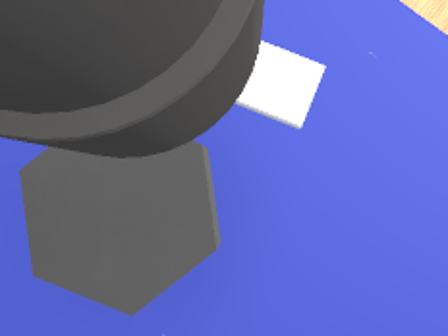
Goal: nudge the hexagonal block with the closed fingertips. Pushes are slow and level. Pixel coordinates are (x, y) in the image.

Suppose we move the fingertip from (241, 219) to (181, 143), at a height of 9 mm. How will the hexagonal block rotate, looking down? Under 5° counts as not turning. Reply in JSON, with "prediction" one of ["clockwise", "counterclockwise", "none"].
{"prediction": "counterclockwise"}
